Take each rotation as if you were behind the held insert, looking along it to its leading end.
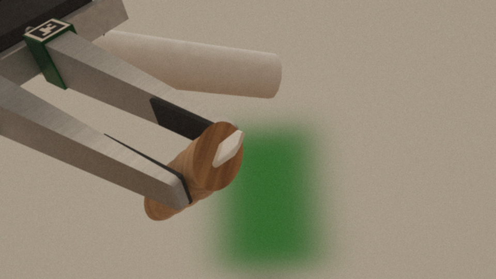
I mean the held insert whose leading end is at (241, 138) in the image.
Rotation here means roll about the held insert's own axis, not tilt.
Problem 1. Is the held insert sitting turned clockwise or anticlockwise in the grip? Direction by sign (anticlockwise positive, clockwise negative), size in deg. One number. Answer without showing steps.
-25
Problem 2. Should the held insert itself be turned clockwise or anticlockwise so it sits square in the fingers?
anticlockwise
